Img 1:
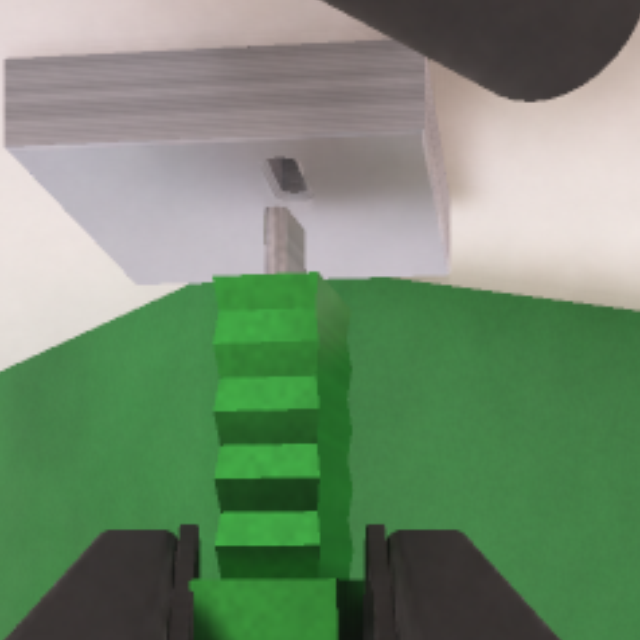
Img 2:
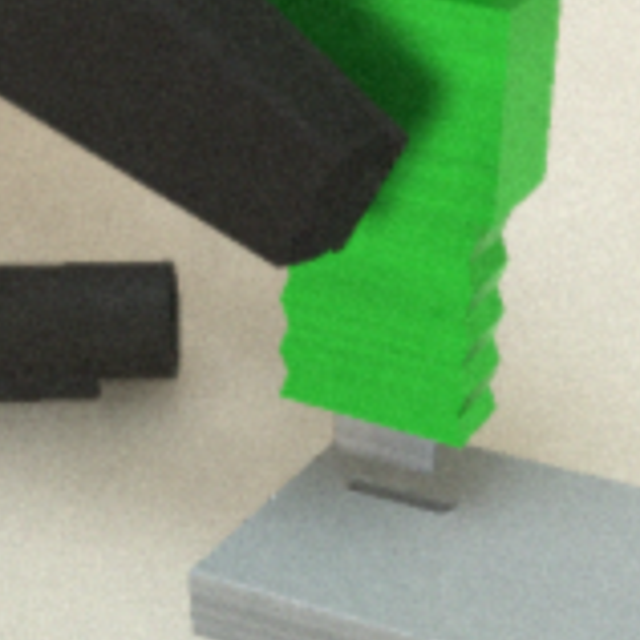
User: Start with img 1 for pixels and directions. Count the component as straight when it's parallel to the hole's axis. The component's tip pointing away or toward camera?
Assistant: toward

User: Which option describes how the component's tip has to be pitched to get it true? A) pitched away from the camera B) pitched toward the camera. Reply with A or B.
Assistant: A

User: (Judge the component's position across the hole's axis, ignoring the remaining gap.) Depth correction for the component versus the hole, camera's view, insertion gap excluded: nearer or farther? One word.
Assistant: farther
